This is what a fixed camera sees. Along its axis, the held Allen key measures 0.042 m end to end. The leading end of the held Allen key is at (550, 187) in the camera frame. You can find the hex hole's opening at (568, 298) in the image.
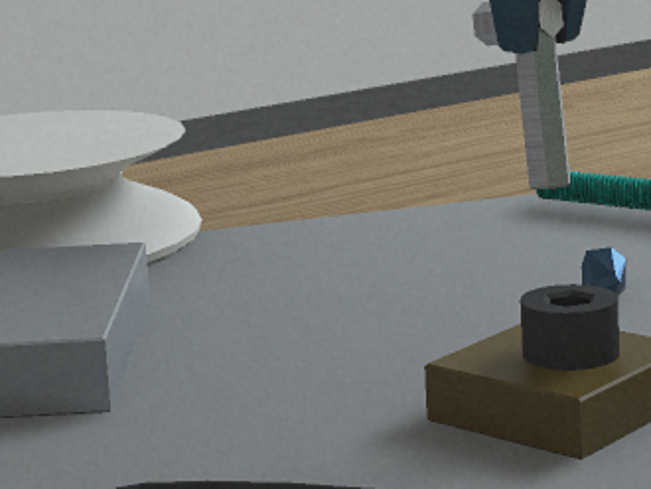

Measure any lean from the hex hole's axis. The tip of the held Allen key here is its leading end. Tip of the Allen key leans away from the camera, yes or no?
No
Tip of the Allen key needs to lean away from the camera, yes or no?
Yes
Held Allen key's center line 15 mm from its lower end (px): (543, 118)
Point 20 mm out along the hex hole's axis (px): (565, 209)
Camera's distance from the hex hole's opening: 40.5 cm
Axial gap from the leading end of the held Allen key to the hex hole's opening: 25.3 mm
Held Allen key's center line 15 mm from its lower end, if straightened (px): (547, 119)
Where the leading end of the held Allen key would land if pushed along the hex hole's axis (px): (554, 300)
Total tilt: 11 degrees
